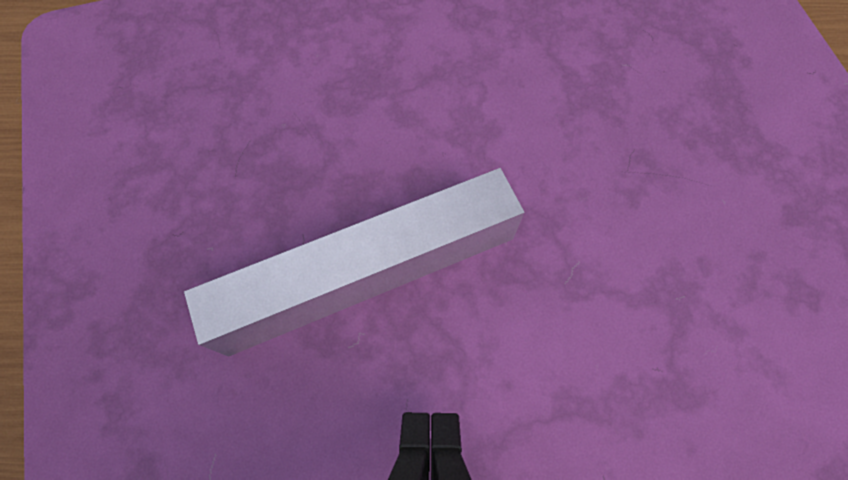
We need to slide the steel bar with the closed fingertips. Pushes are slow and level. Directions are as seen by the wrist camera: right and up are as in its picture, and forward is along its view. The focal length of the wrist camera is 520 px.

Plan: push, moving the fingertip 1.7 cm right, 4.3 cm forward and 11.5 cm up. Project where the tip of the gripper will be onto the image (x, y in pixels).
(469, 124)

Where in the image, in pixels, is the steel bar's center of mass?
(363, 263)

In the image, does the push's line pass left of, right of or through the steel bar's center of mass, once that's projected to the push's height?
Right of it

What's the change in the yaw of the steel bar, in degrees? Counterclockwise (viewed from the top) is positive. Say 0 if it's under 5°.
34
